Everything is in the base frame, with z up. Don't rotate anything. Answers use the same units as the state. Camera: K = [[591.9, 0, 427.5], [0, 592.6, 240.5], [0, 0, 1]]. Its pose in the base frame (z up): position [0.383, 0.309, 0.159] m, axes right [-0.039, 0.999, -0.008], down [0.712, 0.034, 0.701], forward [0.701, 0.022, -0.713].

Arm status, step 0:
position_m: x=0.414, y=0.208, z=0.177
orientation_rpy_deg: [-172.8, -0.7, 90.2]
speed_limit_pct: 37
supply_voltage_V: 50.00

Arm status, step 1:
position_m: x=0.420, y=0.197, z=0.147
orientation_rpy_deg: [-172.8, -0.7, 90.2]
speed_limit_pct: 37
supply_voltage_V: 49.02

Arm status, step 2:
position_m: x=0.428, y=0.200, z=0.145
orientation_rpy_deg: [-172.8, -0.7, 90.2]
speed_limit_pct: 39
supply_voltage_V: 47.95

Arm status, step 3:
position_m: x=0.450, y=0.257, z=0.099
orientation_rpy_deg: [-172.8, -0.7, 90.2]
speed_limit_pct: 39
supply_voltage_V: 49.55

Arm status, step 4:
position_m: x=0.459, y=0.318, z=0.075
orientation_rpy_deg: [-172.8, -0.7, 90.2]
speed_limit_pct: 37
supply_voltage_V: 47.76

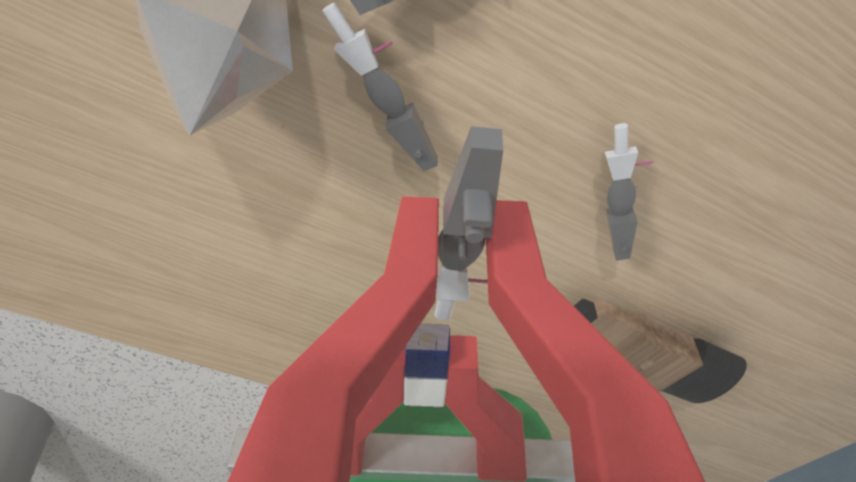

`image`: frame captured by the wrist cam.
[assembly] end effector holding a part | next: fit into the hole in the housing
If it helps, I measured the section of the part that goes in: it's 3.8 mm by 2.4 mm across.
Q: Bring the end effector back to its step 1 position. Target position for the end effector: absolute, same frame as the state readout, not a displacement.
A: x=0.420, y=0.197, z=0.147
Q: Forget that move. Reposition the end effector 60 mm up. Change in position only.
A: x=0.000, y=0.000, z=0.060
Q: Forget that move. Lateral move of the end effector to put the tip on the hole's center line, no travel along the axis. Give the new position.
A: x=0.459, y=0.315, z=0.077
